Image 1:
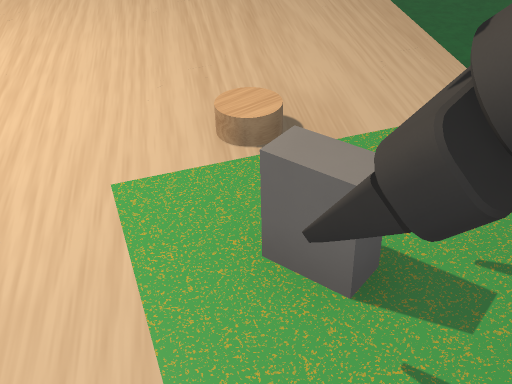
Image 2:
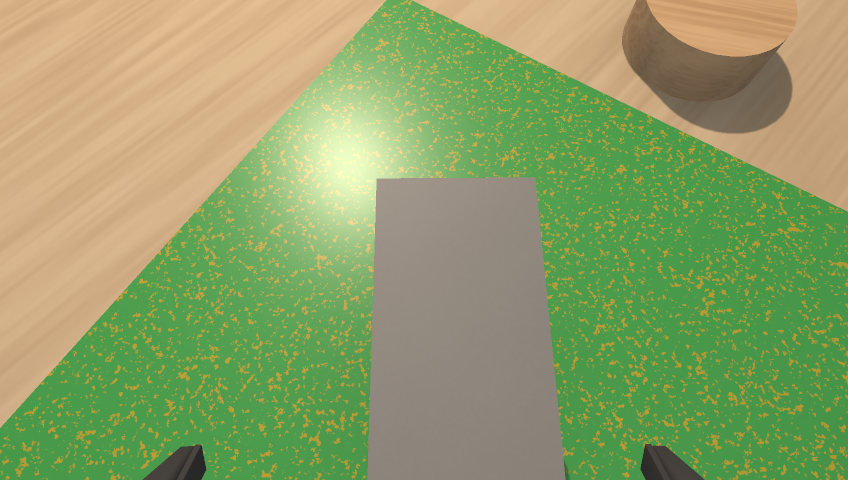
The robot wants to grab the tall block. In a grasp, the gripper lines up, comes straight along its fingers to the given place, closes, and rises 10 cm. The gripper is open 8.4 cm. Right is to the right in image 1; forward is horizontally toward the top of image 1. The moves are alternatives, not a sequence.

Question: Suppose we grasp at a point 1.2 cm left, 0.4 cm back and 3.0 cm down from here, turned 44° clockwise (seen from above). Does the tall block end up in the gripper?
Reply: No.

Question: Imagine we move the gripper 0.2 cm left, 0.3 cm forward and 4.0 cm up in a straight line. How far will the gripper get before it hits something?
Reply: All the way

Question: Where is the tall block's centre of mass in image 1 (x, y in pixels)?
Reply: [322, 210]

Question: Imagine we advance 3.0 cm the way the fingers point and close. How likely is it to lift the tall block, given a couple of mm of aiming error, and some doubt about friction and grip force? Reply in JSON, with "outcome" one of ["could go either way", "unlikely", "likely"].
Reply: {"outcome": "likely"}

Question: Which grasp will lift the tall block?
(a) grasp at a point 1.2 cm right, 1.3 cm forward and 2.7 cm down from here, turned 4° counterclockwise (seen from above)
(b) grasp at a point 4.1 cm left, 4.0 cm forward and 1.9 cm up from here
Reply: (a)

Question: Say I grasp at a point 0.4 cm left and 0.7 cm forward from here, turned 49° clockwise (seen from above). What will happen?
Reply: It slips out as the fingers close.

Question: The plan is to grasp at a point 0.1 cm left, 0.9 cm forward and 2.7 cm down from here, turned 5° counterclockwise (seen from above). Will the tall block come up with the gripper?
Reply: Yes.

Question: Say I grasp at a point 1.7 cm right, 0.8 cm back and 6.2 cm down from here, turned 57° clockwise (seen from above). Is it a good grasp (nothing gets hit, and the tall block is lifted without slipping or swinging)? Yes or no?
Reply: No

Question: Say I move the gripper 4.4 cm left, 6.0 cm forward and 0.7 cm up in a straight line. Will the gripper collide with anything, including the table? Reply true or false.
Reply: false

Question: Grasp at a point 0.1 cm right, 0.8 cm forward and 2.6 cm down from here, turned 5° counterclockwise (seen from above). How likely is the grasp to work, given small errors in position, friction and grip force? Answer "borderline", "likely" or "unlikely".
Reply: likely

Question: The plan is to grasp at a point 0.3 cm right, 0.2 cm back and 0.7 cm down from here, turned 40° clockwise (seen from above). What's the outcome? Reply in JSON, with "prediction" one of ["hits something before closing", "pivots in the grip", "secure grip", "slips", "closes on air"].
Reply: {"prediction": "slips"}

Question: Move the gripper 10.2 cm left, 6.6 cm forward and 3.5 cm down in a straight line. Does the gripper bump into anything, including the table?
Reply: Yes

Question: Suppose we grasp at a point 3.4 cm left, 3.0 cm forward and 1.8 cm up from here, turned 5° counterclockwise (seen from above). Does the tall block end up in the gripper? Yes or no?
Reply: No
